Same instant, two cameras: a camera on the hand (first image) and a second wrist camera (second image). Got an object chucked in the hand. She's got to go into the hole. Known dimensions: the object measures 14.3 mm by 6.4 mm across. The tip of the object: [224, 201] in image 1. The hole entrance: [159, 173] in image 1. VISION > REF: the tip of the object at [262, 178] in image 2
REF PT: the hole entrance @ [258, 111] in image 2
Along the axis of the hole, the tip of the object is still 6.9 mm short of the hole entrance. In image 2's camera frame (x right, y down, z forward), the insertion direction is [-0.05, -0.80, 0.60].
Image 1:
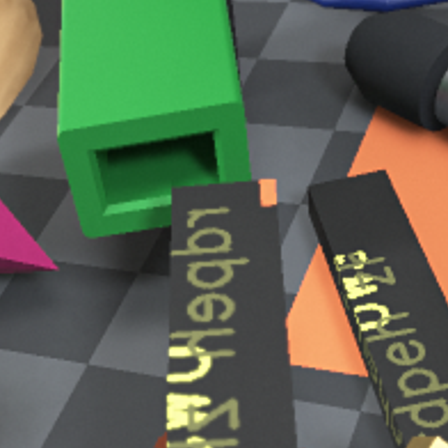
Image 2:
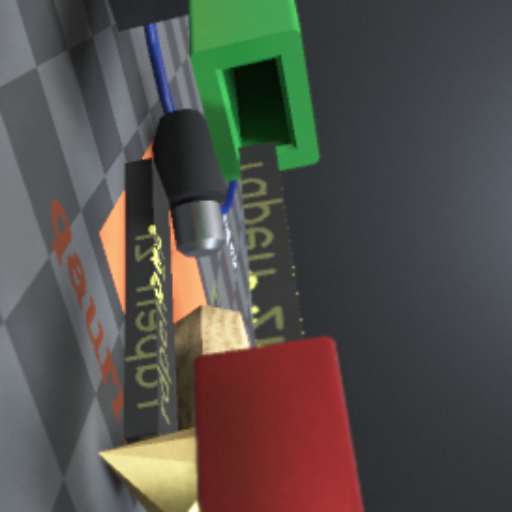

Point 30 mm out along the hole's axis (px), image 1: [169, 314]
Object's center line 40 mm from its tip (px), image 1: [231, 412]
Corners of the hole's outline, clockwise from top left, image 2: [222, 73], [276, 60], [291, 146], [242, 157]
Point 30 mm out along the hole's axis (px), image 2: [272, 226]
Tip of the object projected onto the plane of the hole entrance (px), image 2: [259, 155]
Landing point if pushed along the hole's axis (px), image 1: [220, 172]
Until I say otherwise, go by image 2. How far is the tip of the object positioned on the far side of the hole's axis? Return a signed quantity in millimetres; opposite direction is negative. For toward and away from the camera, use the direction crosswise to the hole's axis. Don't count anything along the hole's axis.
+8.9
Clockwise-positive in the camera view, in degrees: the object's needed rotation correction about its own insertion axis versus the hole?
-3°
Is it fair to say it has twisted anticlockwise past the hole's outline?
No
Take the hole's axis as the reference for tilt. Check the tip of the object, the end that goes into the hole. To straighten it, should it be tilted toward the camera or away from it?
Toward the camera
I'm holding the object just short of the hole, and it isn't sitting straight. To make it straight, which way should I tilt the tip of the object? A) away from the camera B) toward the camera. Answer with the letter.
B
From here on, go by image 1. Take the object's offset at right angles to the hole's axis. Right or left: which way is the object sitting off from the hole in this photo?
right
